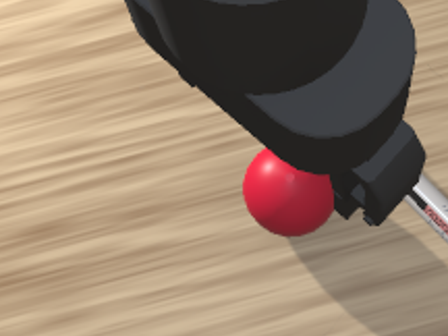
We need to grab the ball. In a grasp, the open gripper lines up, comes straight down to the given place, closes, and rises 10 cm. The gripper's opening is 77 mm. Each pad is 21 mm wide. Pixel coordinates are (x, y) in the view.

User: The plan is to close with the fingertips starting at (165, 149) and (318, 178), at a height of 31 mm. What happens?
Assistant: A finger hits the ball on the way in.
